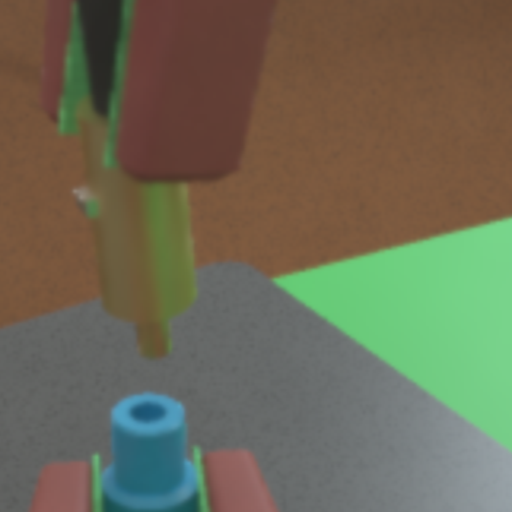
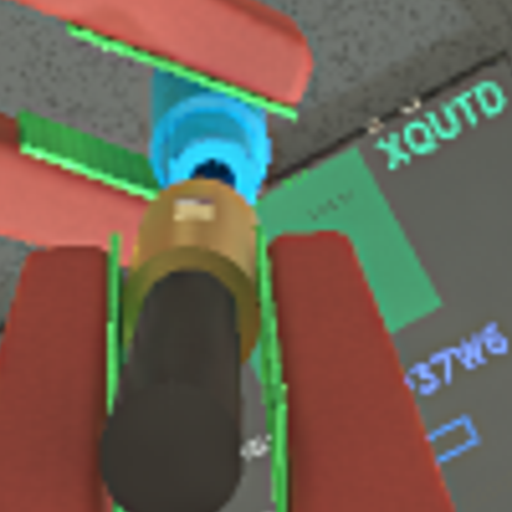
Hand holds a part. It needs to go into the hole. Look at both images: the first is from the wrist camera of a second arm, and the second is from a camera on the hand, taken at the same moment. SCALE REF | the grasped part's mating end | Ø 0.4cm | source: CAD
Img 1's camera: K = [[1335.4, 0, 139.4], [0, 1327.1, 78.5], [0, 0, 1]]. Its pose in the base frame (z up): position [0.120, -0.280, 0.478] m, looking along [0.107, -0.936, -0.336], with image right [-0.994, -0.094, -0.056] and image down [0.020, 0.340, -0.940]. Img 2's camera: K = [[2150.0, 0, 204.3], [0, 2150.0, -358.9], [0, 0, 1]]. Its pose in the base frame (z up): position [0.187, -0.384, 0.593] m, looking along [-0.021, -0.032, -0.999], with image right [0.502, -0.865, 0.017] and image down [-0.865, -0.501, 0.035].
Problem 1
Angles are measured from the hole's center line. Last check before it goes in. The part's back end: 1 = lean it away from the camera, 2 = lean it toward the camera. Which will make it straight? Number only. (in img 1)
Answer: 1
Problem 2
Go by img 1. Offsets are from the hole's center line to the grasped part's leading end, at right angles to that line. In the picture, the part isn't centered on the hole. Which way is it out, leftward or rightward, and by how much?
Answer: Rightward, 1 mm
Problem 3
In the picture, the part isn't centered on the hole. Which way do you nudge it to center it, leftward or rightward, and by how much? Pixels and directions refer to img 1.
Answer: Leftward, 1 mm
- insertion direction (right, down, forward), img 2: [-0.03, -0.07, 1.00]
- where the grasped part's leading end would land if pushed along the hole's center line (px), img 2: (199, 189)
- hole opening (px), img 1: (147, 412)
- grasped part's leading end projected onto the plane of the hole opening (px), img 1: (157, 416)
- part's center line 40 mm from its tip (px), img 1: (119, 40)
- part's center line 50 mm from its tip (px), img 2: (180, 387)
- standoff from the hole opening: 9 mm
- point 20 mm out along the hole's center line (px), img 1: (142, 264)
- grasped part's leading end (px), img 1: (155, 349)
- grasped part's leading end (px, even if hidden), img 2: (202, 220)
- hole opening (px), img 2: (212, 182)
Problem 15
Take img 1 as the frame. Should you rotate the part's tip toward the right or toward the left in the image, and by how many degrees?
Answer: Toward the left, 4°
